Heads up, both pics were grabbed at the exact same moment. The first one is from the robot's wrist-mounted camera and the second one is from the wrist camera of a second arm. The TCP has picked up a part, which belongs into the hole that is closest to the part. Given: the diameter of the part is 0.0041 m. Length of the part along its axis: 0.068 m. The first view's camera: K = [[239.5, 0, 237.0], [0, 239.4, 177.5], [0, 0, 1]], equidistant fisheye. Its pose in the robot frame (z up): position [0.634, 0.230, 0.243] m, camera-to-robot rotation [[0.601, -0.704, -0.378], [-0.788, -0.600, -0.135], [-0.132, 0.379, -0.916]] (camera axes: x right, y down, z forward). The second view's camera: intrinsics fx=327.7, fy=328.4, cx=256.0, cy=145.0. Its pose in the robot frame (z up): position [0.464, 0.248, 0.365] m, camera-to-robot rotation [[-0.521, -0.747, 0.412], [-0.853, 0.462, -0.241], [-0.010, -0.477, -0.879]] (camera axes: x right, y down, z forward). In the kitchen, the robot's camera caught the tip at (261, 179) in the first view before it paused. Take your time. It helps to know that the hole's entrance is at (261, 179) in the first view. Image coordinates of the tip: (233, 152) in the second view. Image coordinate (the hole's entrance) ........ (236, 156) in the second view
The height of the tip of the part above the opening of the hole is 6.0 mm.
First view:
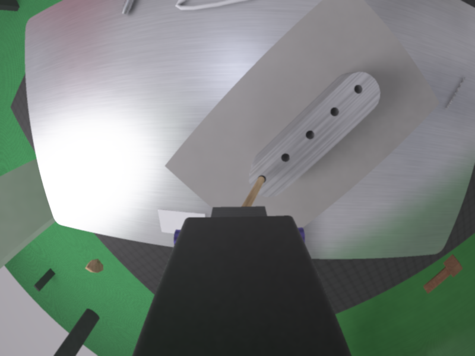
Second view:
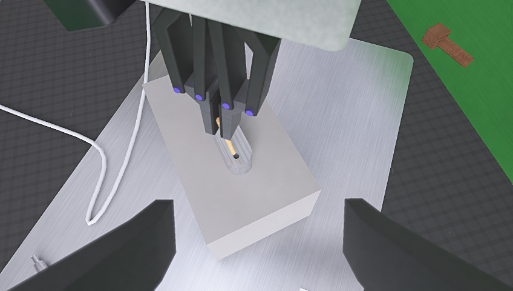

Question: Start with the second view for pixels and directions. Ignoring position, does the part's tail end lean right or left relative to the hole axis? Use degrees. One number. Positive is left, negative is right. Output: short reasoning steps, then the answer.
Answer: Tip at (233, 152)
50 mm back along its center line: (223, 130)
If it were straight, that would be at (228, 121)
The difference has a component of 6.3 px left
At about 1.36 px/mm, that's 6.3 / 1.36 = 4.6 mm
Its tail end leans asin(4.6 / 50) = 5° that way, so its tip points right
So: +5
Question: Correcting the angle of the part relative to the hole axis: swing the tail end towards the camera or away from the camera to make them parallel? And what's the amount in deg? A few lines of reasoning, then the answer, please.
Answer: If it were straight, the part would be seen about 28° from end-on
It's seen about 21° from end-on
Its tail end leans 28 - 21 = 7° towards the camera, so its tip points away from the camera
So: away, 7°
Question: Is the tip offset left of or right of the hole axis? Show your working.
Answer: Tip at (233, 152), hole at (236, 156)
Gap along the axis ≈ 6.0 mm
Pushed straight in, it lands at (233, 155)
Its miss has a component of 2.3 px left
Scale that way ≈ 1.13 px/mm
Offset = 2.3 / 1.13 = 2.0 mm
So: left
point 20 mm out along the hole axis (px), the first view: (260, 193)
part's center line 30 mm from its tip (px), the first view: (249, 201)
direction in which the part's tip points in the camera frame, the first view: [0.29, -0.35, 0.89]
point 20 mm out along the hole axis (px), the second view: (234, 145)
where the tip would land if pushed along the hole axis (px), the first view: (261, 176)
